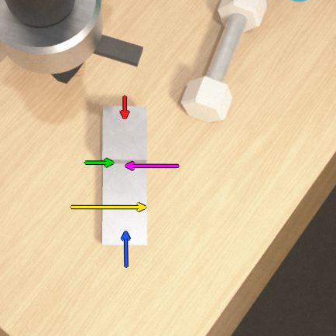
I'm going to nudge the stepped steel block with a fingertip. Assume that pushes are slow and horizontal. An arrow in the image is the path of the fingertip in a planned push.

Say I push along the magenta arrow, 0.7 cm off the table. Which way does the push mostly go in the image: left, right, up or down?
left

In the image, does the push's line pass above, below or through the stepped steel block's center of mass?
Through it

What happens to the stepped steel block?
It slides along with almost no turn.
